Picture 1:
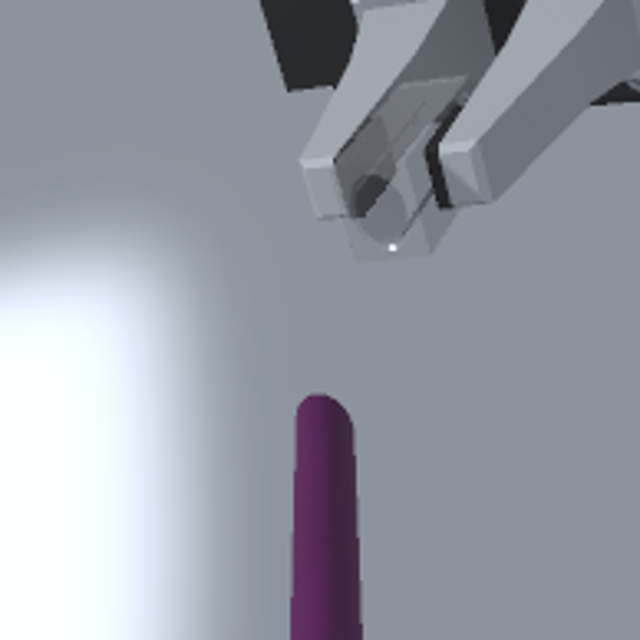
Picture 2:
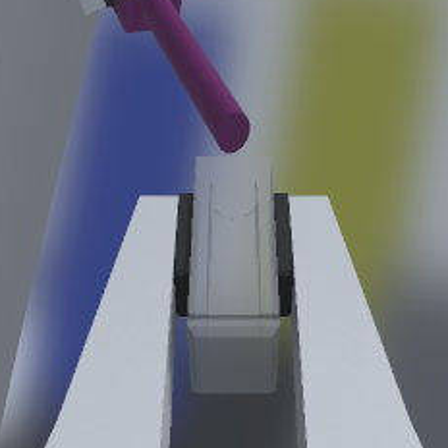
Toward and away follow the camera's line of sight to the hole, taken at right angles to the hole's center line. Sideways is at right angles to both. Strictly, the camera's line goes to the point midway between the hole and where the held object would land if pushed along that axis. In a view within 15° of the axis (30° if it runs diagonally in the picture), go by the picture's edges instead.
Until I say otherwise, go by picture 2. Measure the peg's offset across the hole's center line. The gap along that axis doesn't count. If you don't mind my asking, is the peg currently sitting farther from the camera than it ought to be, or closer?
farther
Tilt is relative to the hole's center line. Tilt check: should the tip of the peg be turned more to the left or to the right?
left
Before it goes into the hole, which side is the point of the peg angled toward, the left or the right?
It's angled toward the right.
